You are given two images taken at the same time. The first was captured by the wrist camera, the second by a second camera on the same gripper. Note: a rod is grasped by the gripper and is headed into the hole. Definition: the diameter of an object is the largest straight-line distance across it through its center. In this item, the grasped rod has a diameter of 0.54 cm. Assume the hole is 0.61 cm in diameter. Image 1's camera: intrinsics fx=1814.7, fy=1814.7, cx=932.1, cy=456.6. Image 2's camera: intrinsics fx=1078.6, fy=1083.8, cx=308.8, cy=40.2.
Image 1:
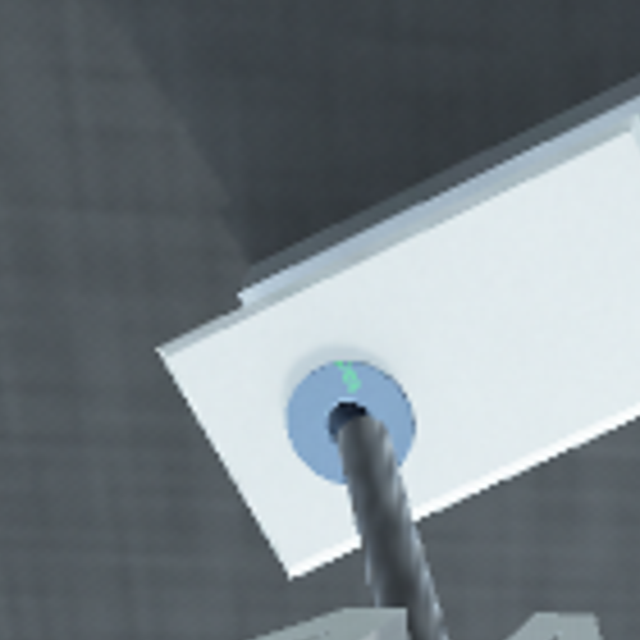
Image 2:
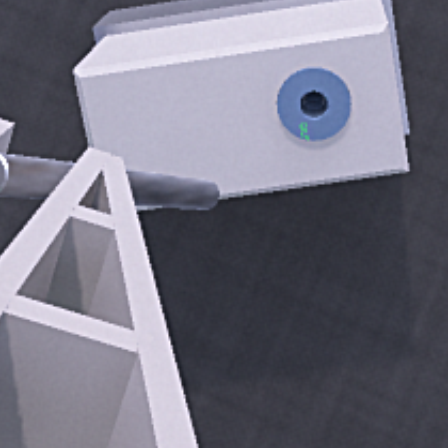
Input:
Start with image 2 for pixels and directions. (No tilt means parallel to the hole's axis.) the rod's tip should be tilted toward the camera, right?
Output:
yes
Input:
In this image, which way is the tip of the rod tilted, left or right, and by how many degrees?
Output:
Right, 21 degrees
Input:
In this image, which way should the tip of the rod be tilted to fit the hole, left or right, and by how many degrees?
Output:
Left, 21 degrees
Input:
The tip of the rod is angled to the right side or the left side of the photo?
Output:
It is angled to the right side.
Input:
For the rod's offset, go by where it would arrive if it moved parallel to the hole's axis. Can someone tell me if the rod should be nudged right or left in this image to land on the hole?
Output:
It should be nudged right.
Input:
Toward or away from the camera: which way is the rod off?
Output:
Away from the camera
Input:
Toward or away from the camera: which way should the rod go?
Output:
Toward the camera
